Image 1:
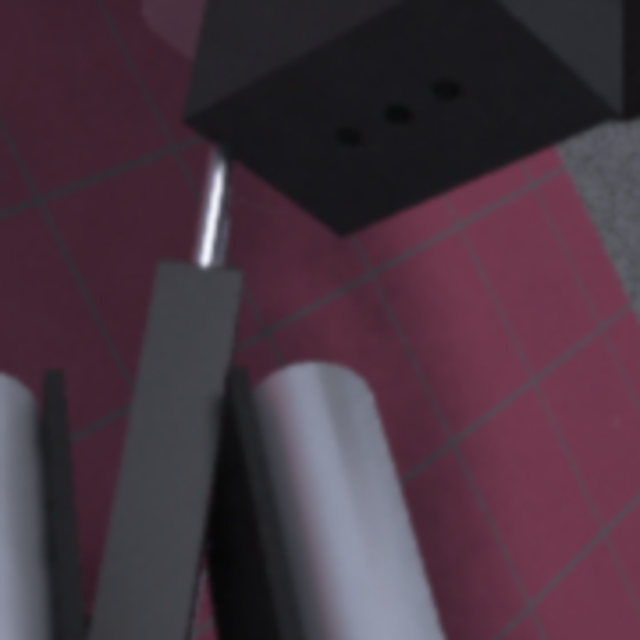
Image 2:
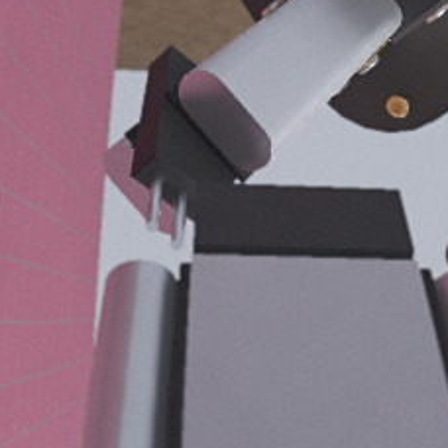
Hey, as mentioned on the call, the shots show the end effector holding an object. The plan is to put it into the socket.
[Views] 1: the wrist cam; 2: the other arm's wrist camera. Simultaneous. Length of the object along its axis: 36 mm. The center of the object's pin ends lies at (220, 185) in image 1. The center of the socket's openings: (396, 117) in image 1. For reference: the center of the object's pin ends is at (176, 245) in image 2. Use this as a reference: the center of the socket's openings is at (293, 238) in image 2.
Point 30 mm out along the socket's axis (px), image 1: (330, 632)
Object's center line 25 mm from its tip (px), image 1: (153, 580)
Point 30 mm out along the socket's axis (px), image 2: (282, 100)
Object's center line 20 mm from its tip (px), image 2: (185, 142)
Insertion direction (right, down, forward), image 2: [0.04, 0.63, -0.77]
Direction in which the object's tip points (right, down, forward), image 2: [0.04, 0.65, -0.76]
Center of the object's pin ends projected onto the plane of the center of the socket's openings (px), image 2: (176, 247)
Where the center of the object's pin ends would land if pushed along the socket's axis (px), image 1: (221, 179)
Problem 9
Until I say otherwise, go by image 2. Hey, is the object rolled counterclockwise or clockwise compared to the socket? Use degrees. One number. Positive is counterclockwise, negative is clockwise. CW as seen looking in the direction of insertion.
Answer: +42
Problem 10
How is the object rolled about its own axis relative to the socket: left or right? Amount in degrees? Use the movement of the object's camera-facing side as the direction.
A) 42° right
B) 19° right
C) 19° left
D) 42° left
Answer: A
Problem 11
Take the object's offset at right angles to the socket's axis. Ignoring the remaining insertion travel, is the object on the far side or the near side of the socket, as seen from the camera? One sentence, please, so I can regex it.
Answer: It is on the far side.
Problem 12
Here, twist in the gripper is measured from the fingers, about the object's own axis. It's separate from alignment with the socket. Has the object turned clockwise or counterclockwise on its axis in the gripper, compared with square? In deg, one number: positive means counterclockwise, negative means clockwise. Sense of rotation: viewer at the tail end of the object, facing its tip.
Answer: +4
